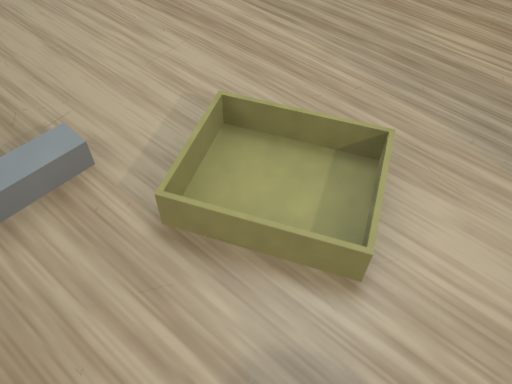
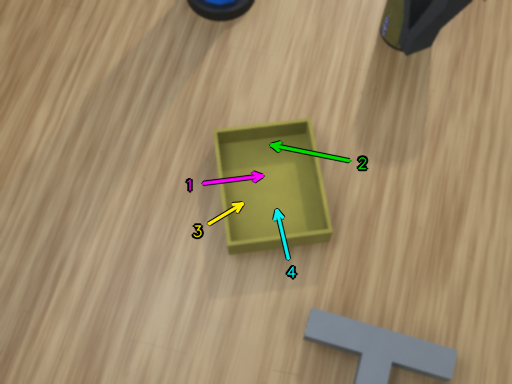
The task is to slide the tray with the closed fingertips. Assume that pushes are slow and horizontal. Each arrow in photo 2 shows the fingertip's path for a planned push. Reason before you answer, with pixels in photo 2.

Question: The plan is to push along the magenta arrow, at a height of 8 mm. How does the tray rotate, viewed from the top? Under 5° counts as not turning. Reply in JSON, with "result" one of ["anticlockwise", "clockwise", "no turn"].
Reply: Center of mass: (270, 187)
Path: (203, 183) to (261, 175)
Looking along the push, its line passes 15 mm left of the center of mass.
Pushing on the left turns it clockwise.
Answer: {"result": "clockwise"}
